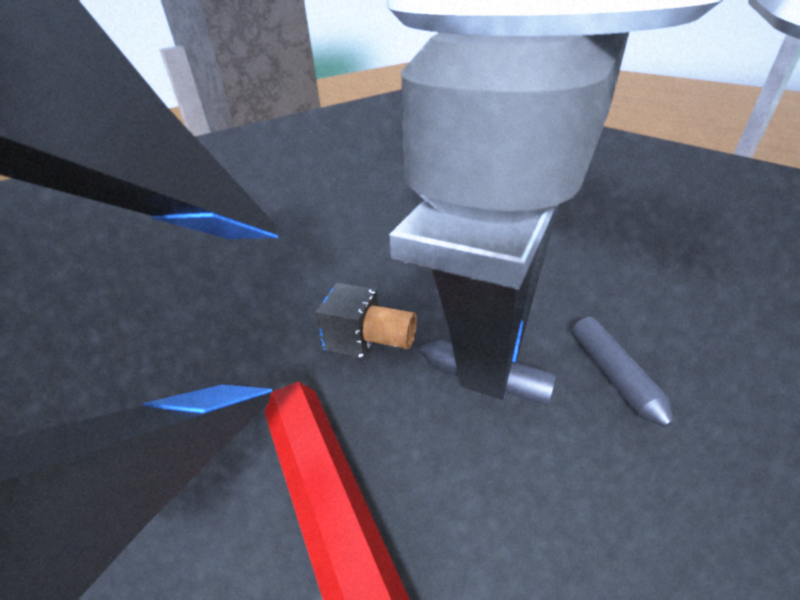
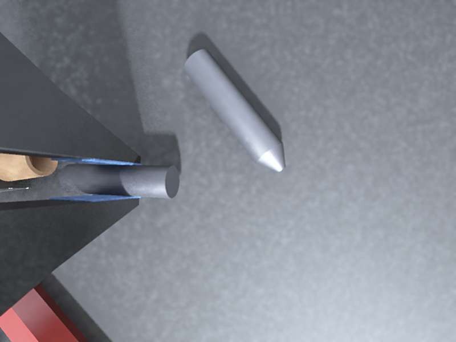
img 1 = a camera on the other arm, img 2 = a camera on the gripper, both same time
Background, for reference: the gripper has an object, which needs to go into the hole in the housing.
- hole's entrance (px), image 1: (411, 330)
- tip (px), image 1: (421, 348)
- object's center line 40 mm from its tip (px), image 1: (528, 382)
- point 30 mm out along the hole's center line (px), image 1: (487, 345)
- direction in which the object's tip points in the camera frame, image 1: [-0.89, -0.25, 0.37]
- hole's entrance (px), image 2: (42, 157)
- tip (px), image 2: (56, 178)
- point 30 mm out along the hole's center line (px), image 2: (108, 146)
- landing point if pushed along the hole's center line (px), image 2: (43, 180)
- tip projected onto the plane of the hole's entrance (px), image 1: (404, 345)
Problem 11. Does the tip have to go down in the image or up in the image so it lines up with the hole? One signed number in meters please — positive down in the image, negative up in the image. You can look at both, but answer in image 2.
-0.0087
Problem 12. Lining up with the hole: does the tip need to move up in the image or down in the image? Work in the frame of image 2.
up
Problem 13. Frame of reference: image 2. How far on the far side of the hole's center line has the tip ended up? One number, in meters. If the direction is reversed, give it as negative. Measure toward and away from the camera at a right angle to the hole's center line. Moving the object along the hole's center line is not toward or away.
-0.0019
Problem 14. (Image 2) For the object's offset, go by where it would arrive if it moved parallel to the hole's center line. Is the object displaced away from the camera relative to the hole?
No
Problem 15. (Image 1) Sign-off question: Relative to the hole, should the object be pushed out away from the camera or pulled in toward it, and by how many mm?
Out away from the camera, 6.5 mm
